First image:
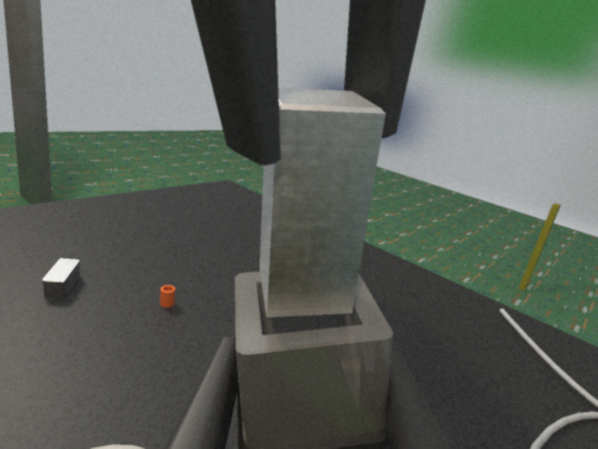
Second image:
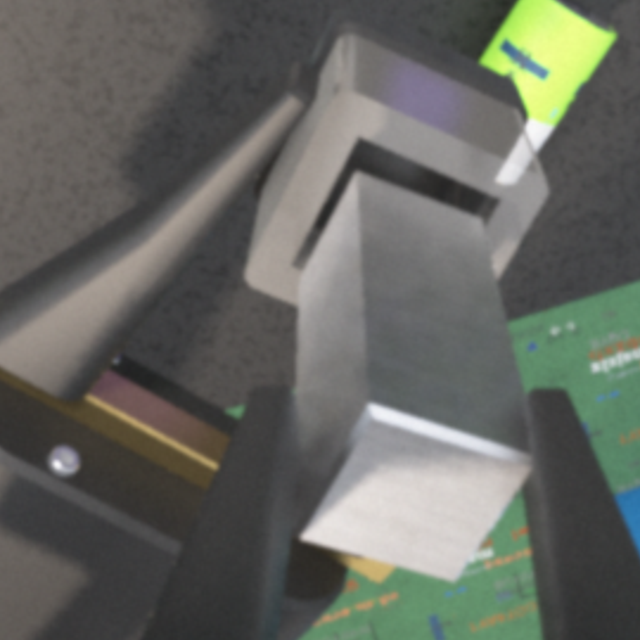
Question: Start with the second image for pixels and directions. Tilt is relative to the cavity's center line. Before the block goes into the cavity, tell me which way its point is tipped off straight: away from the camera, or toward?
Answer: Toward
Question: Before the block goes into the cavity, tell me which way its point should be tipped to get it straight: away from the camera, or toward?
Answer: Away
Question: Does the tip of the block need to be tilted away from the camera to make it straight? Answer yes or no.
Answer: yes
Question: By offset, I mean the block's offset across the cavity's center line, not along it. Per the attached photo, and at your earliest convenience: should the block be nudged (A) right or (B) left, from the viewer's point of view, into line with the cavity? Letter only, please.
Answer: A
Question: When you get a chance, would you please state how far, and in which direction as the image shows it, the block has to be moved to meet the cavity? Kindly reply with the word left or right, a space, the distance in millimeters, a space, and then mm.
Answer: right 0.9 mm
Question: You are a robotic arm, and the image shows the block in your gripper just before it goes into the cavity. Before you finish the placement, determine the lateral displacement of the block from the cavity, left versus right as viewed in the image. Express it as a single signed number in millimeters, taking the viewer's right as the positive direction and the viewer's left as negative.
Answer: -0.9 mm
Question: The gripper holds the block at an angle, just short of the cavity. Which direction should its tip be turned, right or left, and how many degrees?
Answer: Right, 1.6 degrees
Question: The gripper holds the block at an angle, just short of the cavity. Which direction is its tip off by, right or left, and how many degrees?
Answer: Left, 1.6 degrees
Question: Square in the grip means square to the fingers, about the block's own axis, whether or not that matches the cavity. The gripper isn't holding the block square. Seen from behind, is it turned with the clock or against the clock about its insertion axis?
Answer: It's turned with the clock.
